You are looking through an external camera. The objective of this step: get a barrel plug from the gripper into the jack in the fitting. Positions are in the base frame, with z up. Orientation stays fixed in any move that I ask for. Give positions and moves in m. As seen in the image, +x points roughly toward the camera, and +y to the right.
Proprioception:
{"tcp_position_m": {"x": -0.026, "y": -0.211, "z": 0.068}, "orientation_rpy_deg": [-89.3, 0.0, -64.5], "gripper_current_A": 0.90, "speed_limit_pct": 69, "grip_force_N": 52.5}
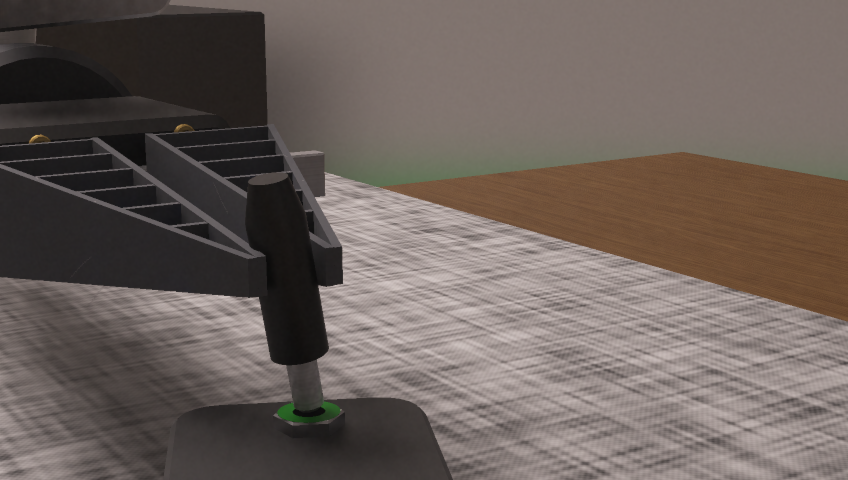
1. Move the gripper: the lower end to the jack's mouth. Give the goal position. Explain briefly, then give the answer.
Now at {"x": -0.026, "y": -0.211, "z": 0.068}
Move by {"x": 0.001, "y": 0.000, "z": 0.000}
x: -0.026 + 0.001 = -0.025
y: -0.211 + 0.000 = -0.211
z: 0.068 + 0.000 = 0.068
Final answer: {"x": -0.025, "y": -0.211, "z": 0.068}

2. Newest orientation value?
[-89.3, 0.0, -64.5]
